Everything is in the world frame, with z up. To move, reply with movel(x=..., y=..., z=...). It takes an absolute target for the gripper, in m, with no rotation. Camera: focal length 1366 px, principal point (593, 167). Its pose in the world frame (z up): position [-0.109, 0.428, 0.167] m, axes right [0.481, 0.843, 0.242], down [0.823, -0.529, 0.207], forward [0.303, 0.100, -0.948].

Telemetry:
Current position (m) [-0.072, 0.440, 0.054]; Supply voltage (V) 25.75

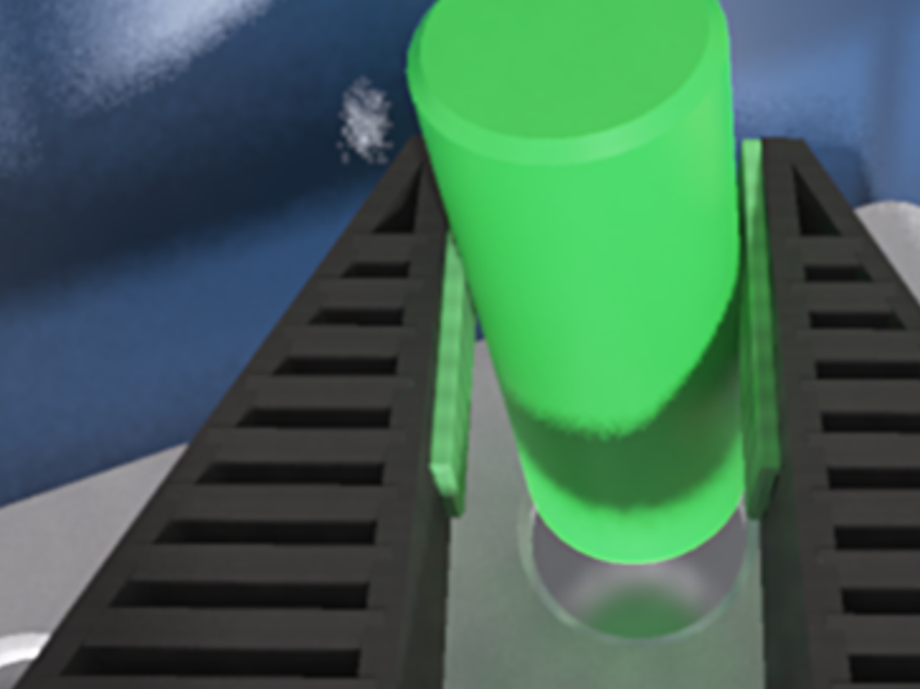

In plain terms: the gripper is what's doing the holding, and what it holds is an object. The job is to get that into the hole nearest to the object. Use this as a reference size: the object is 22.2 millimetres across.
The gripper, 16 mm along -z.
movel(x=-0.072, y=0.440, z=0.038)
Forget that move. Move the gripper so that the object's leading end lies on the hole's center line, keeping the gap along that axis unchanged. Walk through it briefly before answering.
Now at [-0.072, 0.440, 0.054]
Move by [0.001, -0.001, 0.002]
x: -0.072 + 0.001 = -0.071
y: 0.440 - 0.001 = 0.439
z: 0.054 + 0.002 = 0.056
Answer: movel(x=-0.071, y=0.439, z=0.056)
